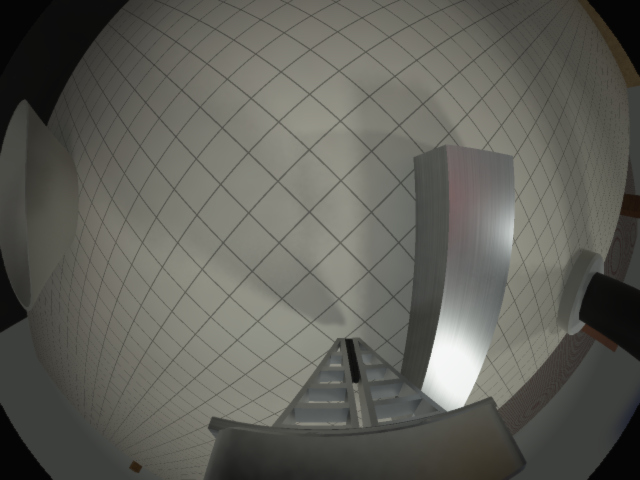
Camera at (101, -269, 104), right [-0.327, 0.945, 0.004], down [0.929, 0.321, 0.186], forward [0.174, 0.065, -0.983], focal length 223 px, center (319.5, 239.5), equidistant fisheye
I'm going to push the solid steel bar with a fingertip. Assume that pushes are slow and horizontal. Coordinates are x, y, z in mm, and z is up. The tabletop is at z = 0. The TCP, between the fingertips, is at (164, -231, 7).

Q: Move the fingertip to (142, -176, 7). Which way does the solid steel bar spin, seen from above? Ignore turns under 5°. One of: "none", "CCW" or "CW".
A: none
